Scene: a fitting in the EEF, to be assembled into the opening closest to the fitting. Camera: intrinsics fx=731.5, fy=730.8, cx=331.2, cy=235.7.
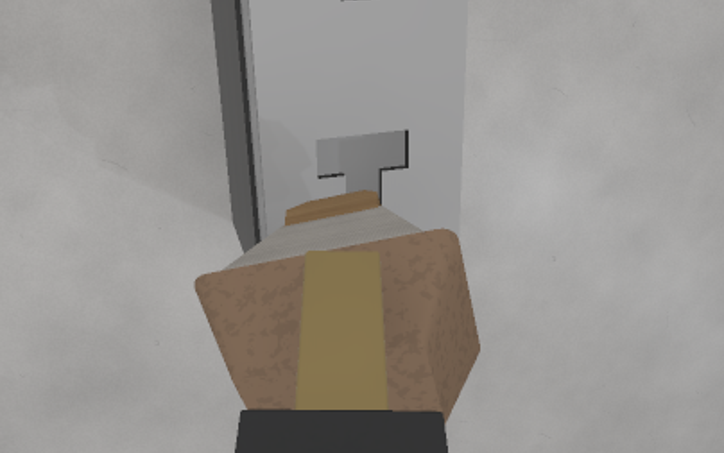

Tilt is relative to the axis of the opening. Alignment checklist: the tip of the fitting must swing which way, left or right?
left

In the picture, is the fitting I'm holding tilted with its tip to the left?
No

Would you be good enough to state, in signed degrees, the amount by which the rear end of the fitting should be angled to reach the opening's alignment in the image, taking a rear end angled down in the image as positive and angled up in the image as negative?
-15.2°

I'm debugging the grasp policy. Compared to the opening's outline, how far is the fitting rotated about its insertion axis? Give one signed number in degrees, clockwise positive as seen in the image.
-14.5°

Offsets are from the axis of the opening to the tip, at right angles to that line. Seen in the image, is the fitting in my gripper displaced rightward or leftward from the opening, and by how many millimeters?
Leftward, 8.5 mm

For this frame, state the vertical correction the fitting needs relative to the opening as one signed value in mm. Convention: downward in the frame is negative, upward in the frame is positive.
+4.9 mm
